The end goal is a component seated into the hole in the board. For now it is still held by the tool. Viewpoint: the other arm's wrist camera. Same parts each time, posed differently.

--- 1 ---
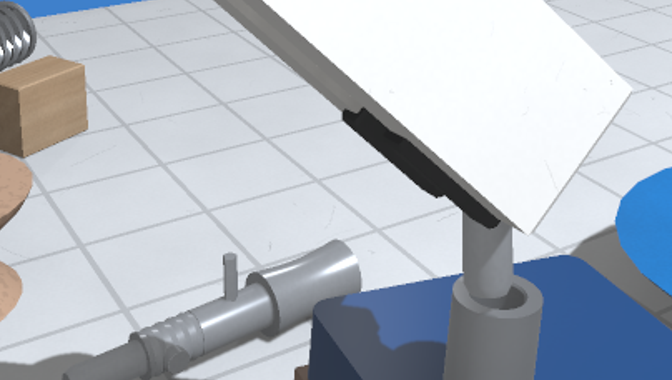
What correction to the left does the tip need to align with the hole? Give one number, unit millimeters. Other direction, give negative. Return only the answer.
-1.3
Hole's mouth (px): x=497, y=293

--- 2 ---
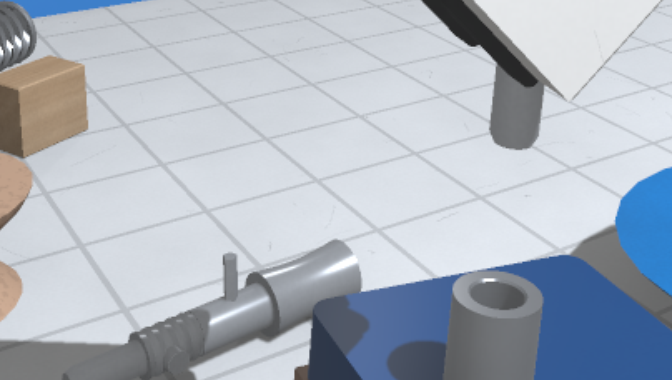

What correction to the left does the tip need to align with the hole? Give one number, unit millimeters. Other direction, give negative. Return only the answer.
-0.3
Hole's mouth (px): x=497, y=293

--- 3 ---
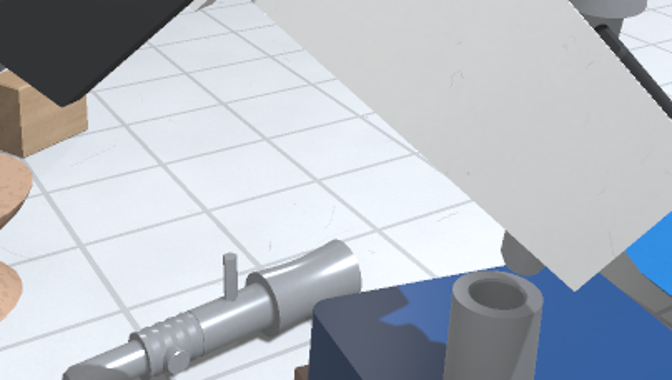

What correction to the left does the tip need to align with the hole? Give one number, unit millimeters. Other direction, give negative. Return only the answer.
2.8
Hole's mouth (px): x=497, y=293

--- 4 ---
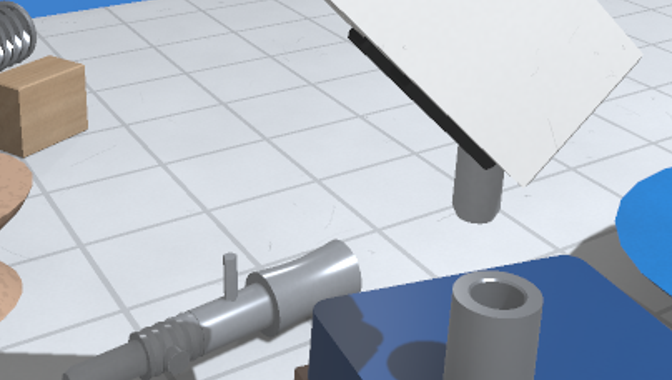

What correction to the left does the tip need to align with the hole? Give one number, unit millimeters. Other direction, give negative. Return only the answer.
-4.1
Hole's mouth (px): x=497, y=293

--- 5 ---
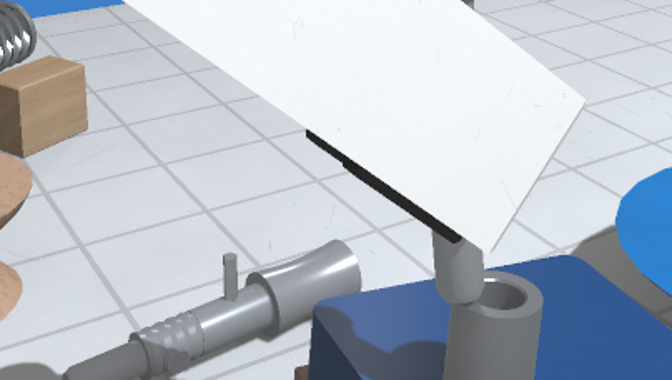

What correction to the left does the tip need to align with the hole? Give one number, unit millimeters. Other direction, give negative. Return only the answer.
-4.8
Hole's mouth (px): x=497, y=293

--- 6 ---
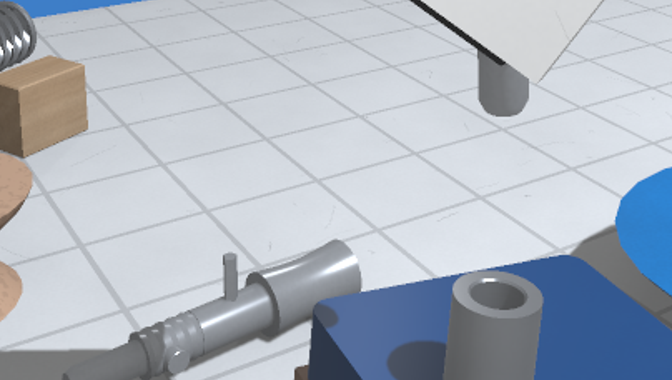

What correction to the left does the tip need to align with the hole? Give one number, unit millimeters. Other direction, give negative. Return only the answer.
-2.0
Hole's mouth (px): x=497, y=293

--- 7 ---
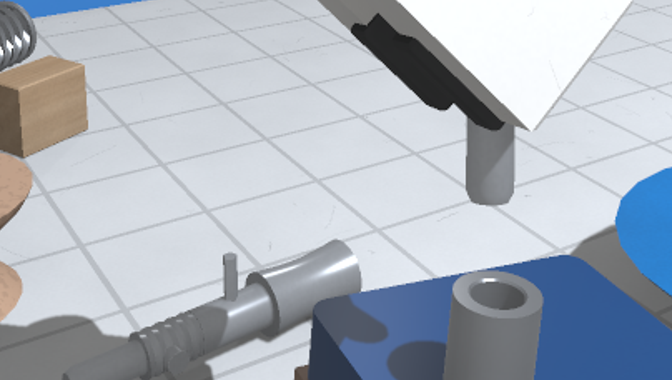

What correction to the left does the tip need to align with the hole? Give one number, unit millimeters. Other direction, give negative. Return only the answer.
-2.4
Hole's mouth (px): x=497, y=293

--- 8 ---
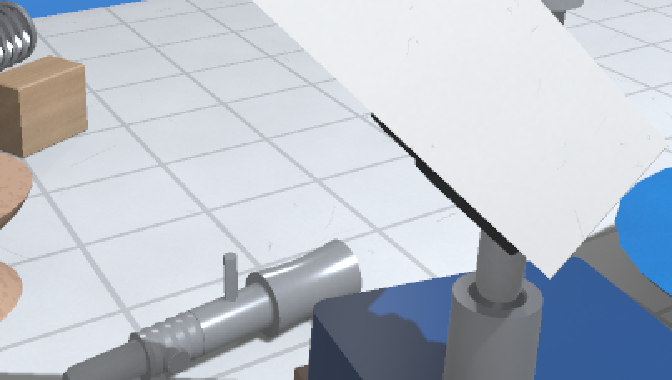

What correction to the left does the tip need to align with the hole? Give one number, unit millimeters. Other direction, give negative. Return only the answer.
0.0
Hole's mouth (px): x=497, y=293
